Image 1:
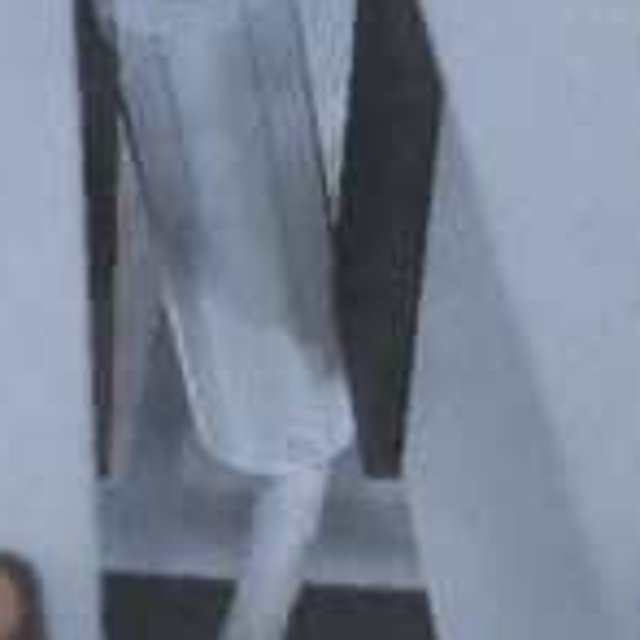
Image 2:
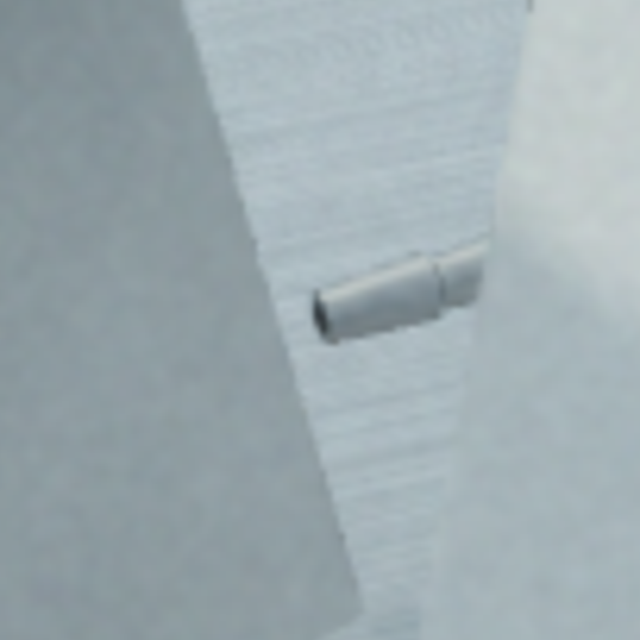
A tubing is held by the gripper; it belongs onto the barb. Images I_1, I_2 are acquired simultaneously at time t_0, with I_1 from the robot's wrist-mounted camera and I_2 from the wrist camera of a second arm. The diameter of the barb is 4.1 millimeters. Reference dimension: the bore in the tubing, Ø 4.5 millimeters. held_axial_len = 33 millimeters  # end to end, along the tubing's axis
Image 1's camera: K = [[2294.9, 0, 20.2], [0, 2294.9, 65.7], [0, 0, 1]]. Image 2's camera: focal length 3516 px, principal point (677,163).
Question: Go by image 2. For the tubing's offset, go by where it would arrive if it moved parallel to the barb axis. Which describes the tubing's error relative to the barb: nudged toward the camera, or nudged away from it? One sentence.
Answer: It's nudged toward the camera.
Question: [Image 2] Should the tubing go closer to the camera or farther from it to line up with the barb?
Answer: Farther
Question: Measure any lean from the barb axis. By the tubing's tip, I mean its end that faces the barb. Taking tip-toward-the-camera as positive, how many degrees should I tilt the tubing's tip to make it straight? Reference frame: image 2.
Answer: 15 degrees
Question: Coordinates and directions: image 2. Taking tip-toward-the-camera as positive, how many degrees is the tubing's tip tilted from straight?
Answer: -15 degrees
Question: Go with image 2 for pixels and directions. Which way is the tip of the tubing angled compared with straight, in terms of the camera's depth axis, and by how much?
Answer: Away from the camera, 15°
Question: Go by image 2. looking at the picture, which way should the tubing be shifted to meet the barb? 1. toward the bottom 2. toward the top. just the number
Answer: 1
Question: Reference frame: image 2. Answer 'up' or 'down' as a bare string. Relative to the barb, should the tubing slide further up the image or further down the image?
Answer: down
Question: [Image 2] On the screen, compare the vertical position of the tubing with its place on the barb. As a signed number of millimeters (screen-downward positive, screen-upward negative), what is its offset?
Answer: -1 mm
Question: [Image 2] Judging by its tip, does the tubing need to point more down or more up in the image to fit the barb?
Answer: down
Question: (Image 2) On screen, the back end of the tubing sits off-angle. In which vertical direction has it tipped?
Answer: Down
